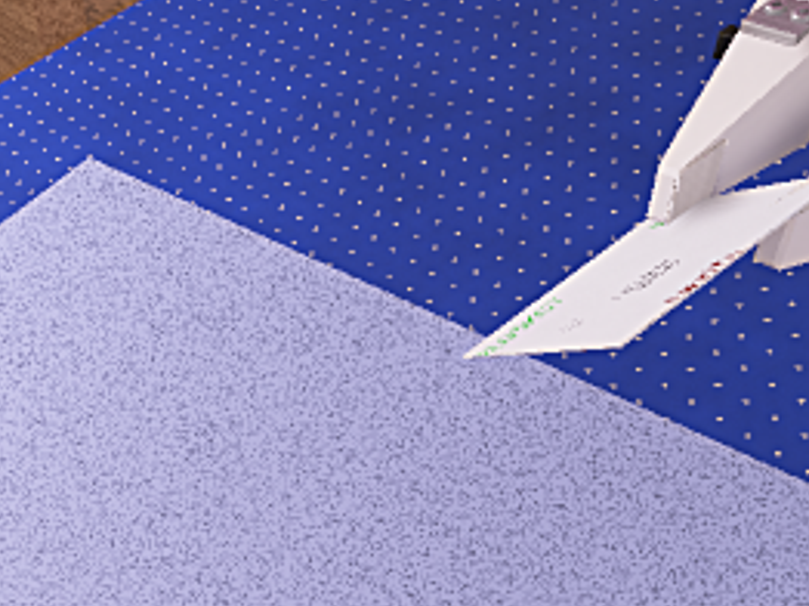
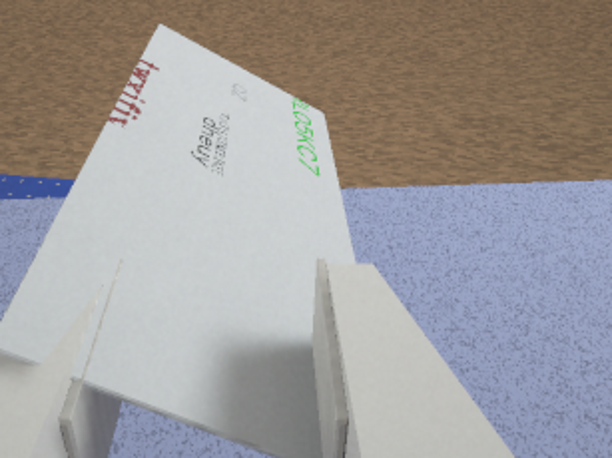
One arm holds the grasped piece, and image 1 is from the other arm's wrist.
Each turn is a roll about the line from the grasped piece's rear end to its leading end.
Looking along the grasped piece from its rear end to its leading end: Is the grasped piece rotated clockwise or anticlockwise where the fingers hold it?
clockwise
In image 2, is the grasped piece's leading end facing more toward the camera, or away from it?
away
